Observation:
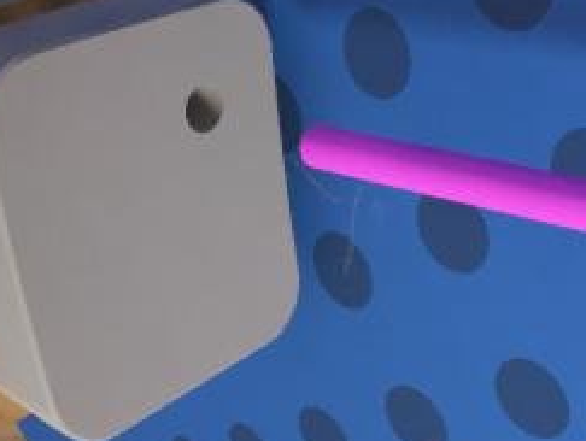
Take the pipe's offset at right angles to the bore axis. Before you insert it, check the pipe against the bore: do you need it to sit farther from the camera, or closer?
Closer
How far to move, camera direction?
5.6 mm toward the camera.
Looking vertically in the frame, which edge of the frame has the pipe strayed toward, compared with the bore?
The bottom edge
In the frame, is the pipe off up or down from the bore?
down
